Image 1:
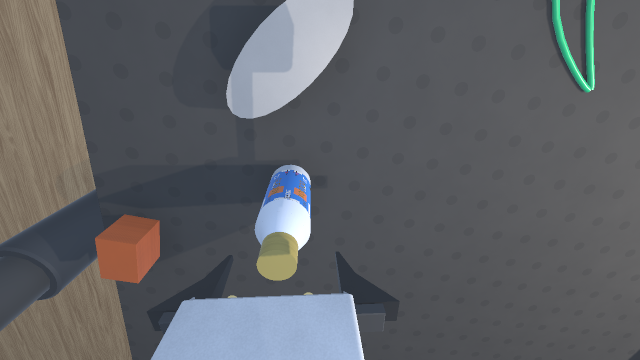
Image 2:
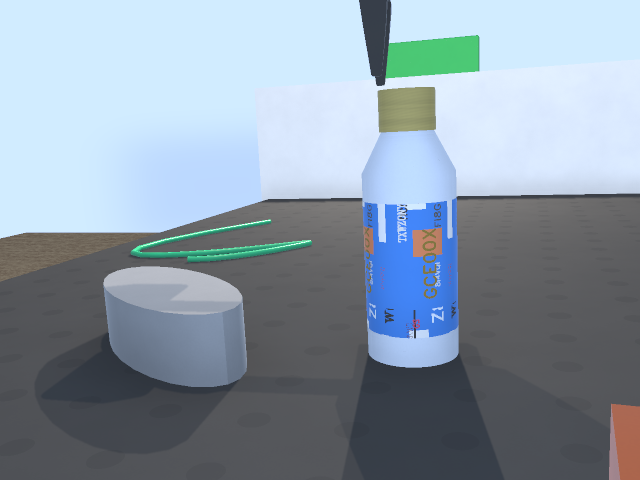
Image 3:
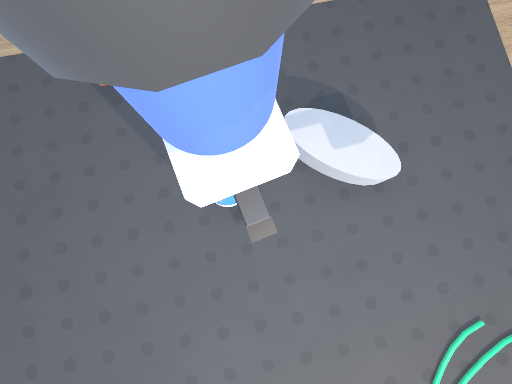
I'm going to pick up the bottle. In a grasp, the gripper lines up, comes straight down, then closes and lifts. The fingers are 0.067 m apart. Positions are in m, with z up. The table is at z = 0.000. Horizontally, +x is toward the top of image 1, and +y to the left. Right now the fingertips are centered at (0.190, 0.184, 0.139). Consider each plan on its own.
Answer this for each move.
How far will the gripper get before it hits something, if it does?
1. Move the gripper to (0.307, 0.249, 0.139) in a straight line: All the way
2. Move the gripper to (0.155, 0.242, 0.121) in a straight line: About 0.032 m
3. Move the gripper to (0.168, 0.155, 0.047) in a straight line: About 0.037 m
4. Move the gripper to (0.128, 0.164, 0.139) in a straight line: All the way
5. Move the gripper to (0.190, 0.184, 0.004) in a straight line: About 0.049 m
